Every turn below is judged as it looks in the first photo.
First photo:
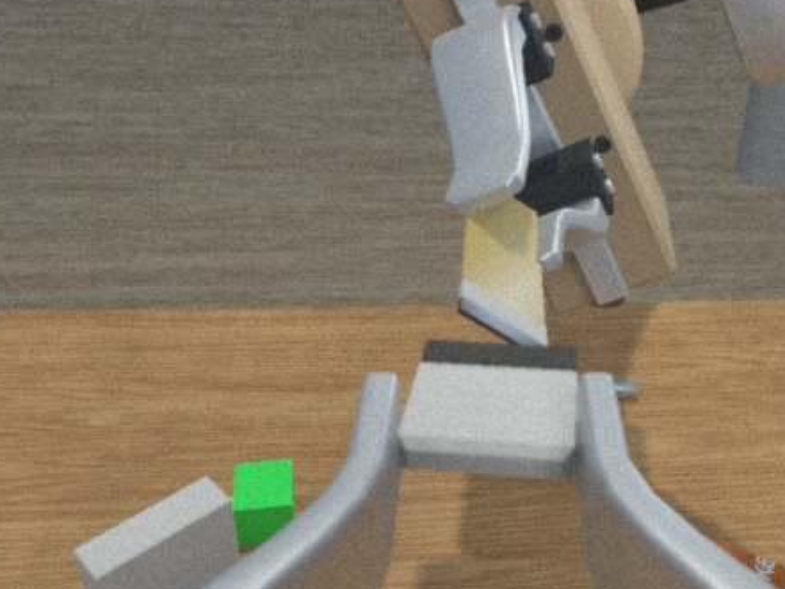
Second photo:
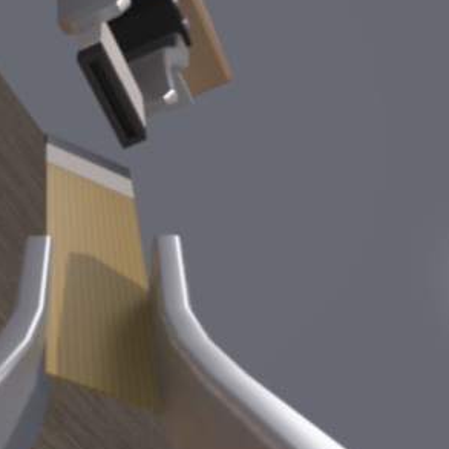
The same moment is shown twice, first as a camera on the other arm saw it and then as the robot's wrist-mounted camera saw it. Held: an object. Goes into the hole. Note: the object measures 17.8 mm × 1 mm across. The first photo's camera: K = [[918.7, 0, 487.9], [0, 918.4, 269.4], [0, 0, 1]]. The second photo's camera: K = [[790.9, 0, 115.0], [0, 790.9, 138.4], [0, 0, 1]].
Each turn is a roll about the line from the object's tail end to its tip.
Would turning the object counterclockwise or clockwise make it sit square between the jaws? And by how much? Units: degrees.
Clockwise, 29.7°

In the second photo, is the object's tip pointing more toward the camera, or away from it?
Away

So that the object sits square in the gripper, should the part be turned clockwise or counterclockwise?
Clockwise
